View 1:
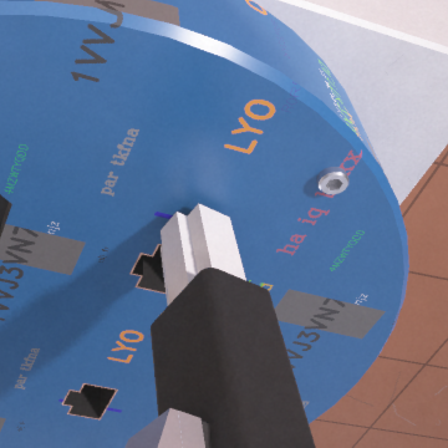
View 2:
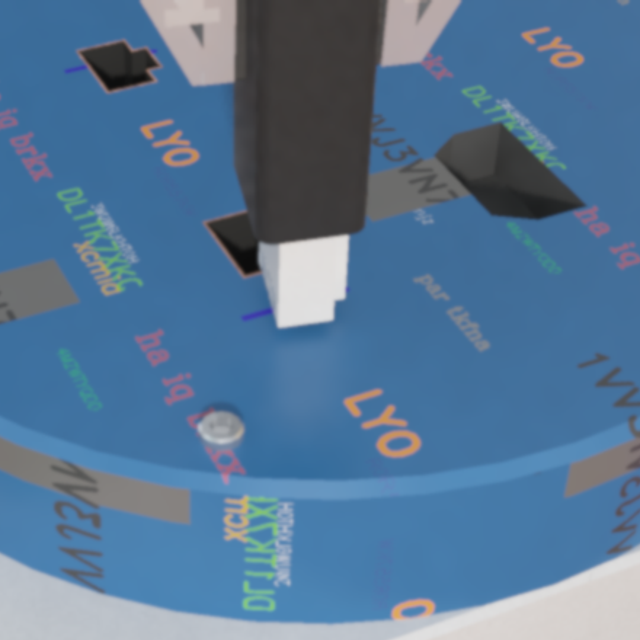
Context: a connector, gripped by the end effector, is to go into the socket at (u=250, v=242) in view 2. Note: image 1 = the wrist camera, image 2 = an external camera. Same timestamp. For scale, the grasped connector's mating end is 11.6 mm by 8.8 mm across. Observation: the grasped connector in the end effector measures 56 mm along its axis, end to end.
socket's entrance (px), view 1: (166, 270)
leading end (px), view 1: (194, 231)
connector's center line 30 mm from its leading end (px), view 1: (228, 411)
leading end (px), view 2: (295, 291)
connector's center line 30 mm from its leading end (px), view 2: (301, 90)
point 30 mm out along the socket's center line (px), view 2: (254, 33)
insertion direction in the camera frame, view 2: [0.00, 0.73, 0.68]
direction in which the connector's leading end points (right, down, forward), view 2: [0.02, 0.67, 0.74]
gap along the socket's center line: 1.7 mm
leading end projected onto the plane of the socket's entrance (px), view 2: (294, 302)
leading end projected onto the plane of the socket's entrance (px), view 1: (193, 223)
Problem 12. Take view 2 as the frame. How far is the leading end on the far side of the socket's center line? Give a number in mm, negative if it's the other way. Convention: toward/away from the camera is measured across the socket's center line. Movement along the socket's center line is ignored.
-12.0
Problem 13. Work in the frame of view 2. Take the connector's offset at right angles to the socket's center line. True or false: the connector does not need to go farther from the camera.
False
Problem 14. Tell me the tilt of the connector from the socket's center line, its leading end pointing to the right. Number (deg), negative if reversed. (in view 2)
+1
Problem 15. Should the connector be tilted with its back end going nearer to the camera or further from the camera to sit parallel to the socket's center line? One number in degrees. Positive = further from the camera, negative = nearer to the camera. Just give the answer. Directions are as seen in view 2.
+5
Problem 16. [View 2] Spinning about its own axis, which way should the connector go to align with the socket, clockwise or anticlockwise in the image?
It should go anticlockwise.
